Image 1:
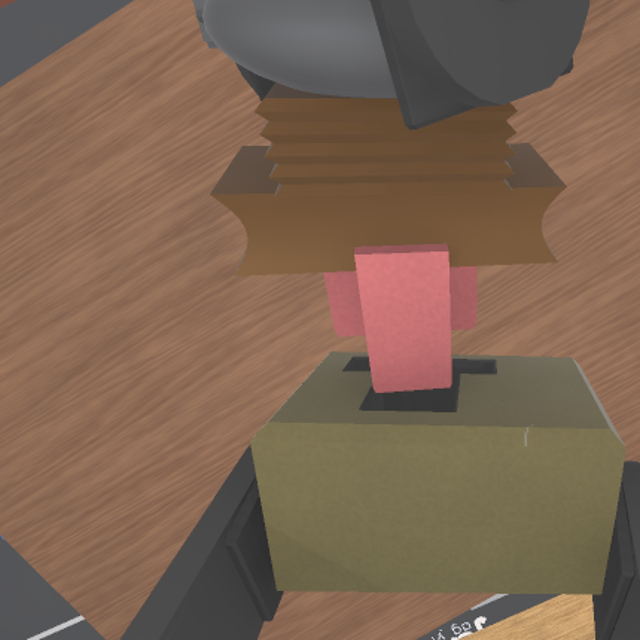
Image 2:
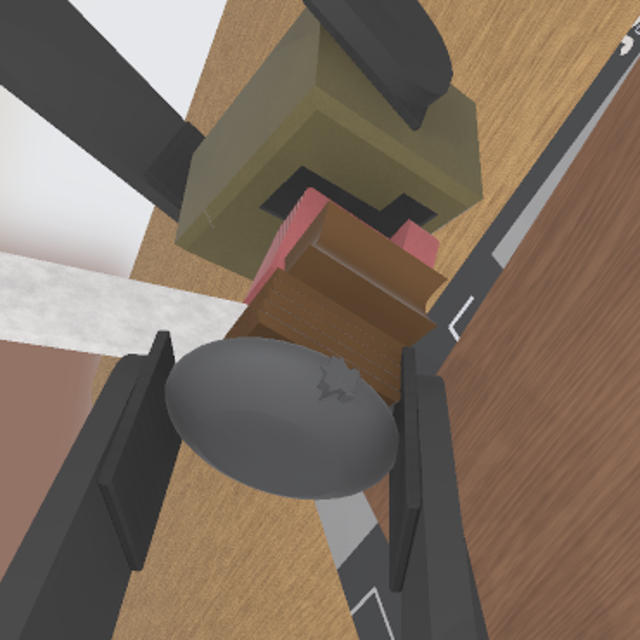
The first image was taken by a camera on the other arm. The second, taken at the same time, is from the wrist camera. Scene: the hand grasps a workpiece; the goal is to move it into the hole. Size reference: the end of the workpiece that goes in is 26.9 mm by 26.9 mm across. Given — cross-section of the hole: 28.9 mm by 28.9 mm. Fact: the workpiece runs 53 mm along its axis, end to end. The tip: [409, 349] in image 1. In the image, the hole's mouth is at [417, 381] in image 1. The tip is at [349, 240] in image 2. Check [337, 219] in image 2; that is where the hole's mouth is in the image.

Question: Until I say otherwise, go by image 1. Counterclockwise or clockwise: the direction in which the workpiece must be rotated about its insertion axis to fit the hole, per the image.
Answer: clockwise
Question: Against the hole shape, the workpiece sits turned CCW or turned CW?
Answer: CCW
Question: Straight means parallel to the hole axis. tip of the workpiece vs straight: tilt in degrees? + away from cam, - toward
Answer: +16°
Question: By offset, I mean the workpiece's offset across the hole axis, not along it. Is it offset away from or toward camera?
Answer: Away
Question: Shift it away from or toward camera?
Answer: Toward
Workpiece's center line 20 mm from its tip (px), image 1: [399, 240]
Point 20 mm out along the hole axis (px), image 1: [413, 267]
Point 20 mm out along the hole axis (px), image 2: [333, 299]
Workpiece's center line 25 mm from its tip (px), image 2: [316, 328]
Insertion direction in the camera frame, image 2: [0.05, -0.89, 0.46]
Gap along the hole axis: 5.3 mm
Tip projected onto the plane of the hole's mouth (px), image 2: [350, 220]
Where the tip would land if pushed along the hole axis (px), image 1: [410, 377]
